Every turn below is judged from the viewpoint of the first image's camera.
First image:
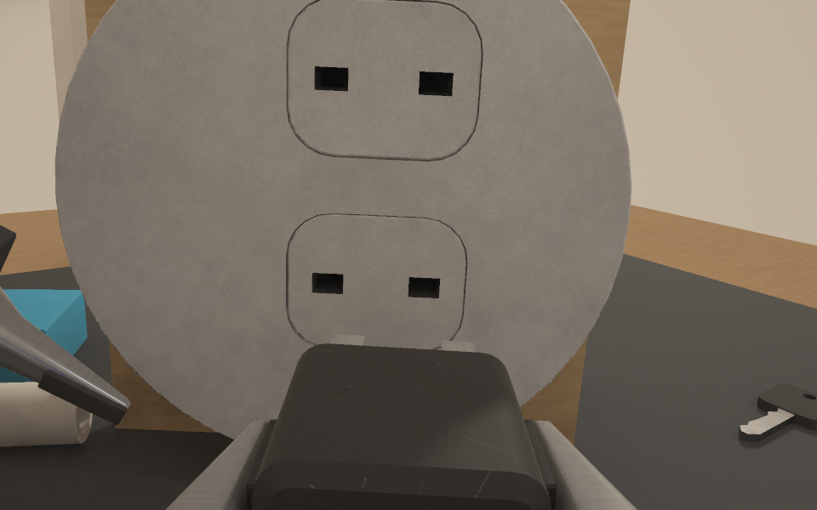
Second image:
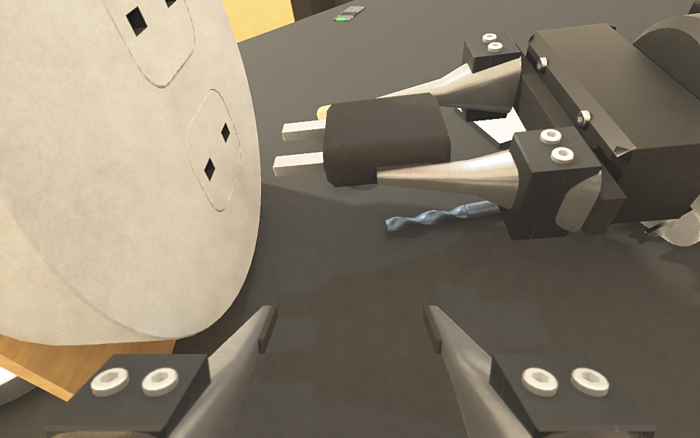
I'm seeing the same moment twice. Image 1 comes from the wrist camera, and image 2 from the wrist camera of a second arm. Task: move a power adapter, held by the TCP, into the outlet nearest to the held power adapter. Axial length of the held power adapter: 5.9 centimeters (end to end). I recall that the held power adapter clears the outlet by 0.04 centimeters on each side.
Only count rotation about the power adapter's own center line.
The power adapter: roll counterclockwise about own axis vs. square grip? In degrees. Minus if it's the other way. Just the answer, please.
-4
